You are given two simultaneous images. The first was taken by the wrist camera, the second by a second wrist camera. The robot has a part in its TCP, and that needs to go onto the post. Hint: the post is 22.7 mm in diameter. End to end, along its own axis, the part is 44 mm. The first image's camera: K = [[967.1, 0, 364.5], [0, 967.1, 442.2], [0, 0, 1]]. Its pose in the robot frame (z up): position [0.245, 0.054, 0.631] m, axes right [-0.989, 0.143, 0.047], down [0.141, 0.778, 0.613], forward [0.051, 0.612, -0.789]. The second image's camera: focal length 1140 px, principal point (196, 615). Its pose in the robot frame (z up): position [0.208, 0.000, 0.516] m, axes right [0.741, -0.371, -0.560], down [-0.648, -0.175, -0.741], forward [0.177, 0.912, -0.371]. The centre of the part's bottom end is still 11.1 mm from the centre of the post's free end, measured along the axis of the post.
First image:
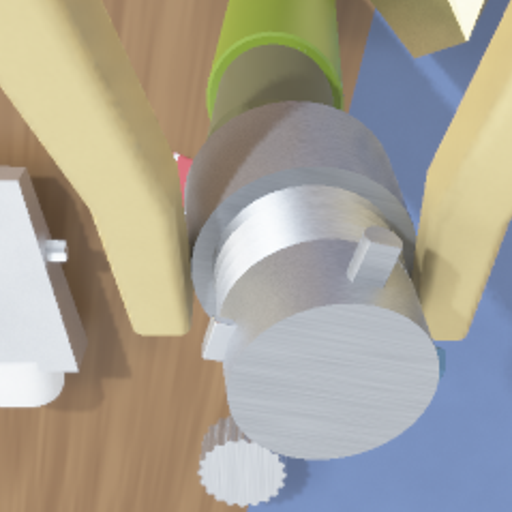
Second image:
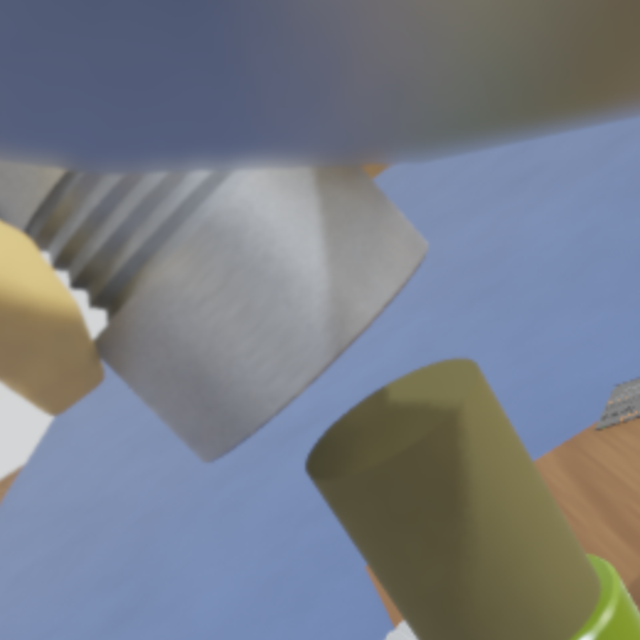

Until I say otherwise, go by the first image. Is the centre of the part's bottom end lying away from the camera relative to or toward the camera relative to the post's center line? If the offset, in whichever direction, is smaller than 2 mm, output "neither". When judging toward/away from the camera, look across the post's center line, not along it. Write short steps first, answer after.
The first image: leading end at (290, 198), post at (270, 166)
The second image: leading end at (311, 356), post at (389, 417)
Let g be the gap along the axis, d the offset away from the first image's camera, and s the offset to the right in the first image
s ≈ 3.6 mm
In the first image it looks 4.6 mm out along the axis: 0.37 g + 0.93 d - 0.03 s = 4.6
In the second image it looks 10.5 mm out along the axis: 0.94 g + 0.32 d - 0.06 s = 10.5
Solving: g = 11.2 mm, d = 0.6 mm
=> neither
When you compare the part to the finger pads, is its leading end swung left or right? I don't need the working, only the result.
Left
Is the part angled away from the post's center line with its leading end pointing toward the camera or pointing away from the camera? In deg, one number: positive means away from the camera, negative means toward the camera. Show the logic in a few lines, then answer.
Leading end at (290, 198)
30 mm back along its center line: (318, 318)
If it were straight, that would be at (287, 288)
The difference has a component of 30.0 px away from the camera
At about 6.31 px/mm, that's 30.0 / 6.31 = 4.8 mm
Its back end leans asin(4.8 / 30) = 9° that way, so its leading end points toward the camera
=> -9
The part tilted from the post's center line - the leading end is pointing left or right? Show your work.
Leading end at (290, 198)
30 mm back along its center line: (318, 318)
If it were straight, that would be at (287, 288)
The difference has a component of 33.8 px right
At about 7.2 px/mm, that's 33.8 / 7.2 = 4.7 mm
Its back end leans asin(4.7 / 30) = 9° that way, so its leading end points left
=> Left
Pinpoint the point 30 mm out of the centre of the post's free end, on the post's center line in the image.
(264, 246)
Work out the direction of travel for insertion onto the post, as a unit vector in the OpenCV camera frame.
[-0.05, -0.61, 0.79]
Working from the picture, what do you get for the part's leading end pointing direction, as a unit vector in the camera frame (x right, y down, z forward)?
[-0.18, -0.73, 0.66]
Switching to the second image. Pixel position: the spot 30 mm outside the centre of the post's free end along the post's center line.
(247, 187)
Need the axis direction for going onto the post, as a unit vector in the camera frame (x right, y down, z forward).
[0.56, 0.74, 0.37]
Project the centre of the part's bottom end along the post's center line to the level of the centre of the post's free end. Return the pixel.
(361, 435)
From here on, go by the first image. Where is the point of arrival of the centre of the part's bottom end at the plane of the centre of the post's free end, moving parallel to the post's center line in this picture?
(291, 171)
